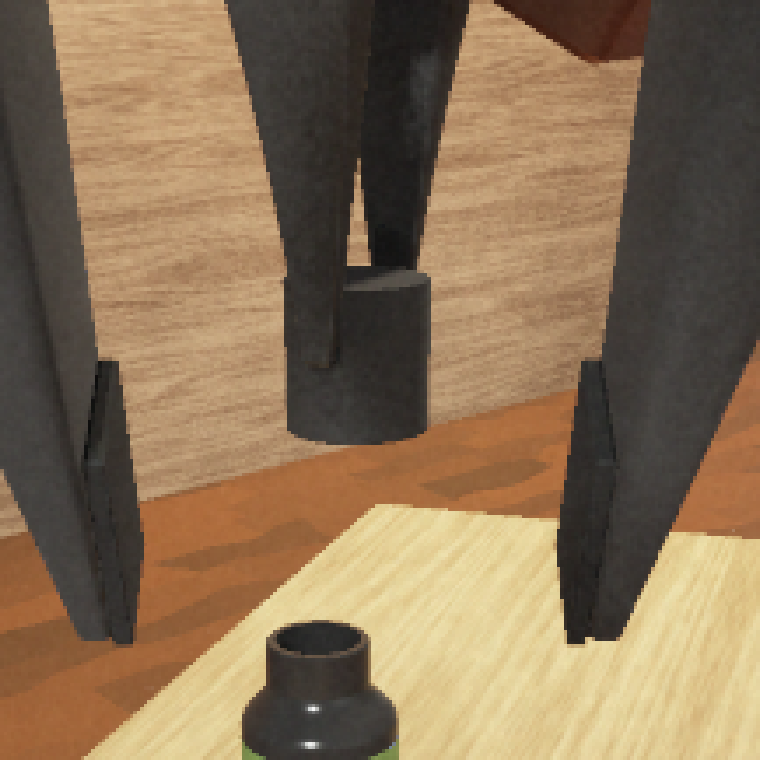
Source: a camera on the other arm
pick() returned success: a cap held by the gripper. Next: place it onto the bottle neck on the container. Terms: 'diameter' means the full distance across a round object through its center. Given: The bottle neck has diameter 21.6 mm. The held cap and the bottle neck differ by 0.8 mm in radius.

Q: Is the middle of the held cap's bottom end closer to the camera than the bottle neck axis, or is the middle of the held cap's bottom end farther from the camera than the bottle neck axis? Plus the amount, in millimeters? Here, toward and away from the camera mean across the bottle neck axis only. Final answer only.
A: Closer, 2.4 mm
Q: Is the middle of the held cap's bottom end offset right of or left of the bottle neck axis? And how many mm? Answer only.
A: Right, 8.6 mm
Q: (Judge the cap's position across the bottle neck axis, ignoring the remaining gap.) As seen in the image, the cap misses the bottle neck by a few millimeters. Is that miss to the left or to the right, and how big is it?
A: To the right, 8.6 mm
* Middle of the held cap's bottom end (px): [357, 427]
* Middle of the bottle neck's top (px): [317, 638]
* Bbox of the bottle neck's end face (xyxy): [267, 620, 368, 657]
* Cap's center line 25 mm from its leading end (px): [356, 296]
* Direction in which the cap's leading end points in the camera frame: [0.01, 0.92, 0.39]
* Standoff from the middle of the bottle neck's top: 44.8 mm
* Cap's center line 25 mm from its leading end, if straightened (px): [356, 296]
